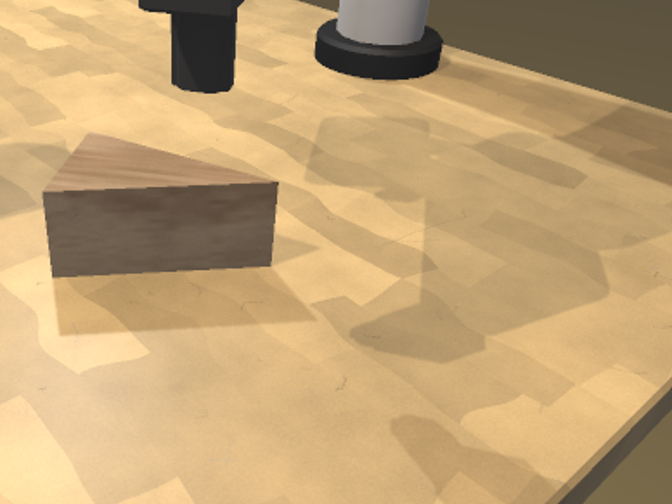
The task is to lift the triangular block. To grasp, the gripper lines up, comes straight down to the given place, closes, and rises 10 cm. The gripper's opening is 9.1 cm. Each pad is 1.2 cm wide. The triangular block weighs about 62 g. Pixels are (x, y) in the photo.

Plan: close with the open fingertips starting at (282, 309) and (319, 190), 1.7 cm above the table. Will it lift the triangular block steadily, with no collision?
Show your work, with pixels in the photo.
Way in: clear.
Between the pads: nothing. They close 0.7 cm to the side of it.
Answer: No.
